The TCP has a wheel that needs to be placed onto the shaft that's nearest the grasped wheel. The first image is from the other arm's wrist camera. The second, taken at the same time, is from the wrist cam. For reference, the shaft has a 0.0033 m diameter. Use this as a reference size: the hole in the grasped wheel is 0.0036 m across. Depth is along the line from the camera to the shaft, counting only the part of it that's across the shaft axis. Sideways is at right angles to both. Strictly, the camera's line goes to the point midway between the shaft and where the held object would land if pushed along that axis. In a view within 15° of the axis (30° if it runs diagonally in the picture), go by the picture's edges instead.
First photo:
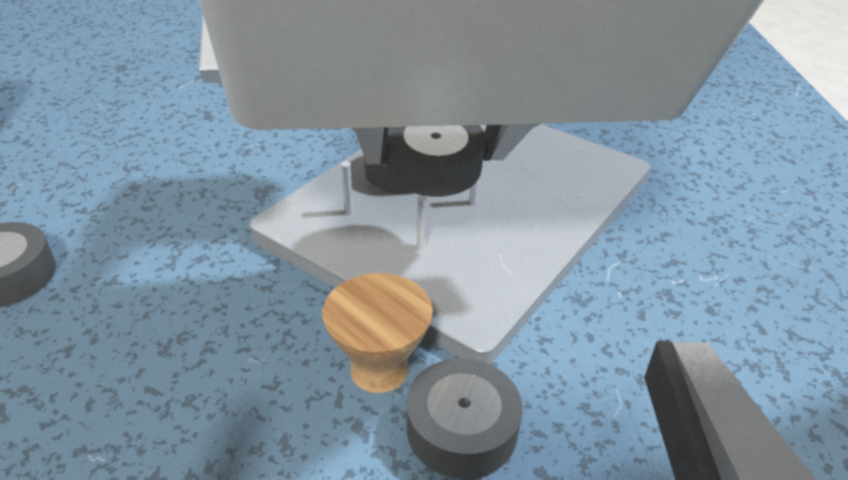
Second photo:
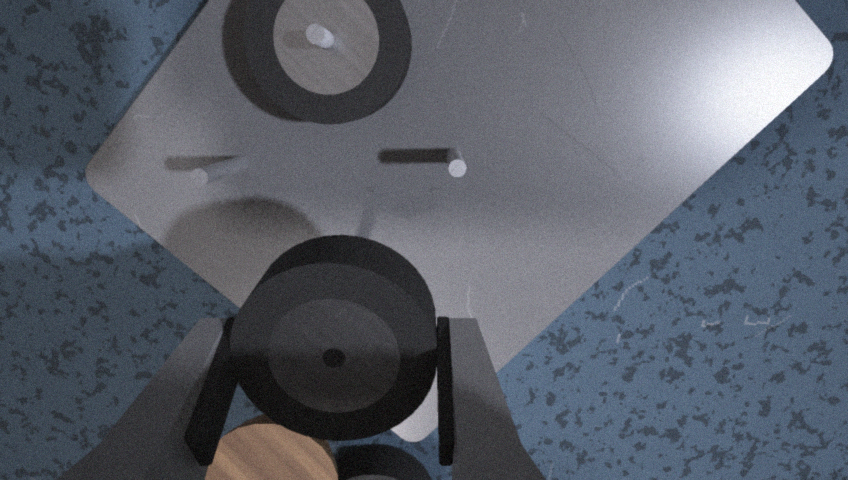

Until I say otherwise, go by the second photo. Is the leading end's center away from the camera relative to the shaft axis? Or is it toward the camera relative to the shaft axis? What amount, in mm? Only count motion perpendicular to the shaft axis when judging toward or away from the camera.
Toward, 1.8 mm
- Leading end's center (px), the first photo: (433, 167)
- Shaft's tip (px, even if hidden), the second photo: (337, 294)
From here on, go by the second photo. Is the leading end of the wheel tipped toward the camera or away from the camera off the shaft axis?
Toward
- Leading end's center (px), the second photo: (345, 317)
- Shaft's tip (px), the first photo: (422, 198)
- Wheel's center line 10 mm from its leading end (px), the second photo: (336, 348)
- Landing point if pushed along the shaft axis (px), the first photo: (432, 196)
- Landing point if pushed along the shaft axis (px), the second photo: (355, 292)
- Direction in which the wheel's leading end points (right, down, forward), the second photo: [0.00, -0.35, 0.94]
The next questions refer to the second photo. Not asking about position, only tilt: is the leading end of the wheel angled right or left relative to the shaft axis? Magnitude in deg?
Left, 3°
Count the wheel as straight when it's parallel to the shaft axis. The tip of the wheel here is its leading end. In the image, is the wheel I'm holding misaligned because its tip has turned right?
No
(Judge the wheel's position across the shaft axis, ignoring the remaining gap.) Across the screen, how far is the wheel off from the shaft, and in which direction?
3.1 mm to the right
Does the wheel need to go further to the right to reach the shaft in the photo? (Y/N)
N
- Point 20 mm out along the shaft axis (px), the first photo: (423, 147)
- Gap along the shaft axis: 12.1 mm
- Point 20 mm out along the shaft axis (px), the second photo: (315, 339)
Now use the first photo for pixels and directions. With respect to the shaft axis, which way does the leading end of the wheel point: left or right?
Left
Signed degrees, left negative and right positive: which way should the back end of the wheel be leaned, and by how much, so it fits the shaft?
-2°
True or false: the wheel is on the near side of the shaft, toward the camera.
False
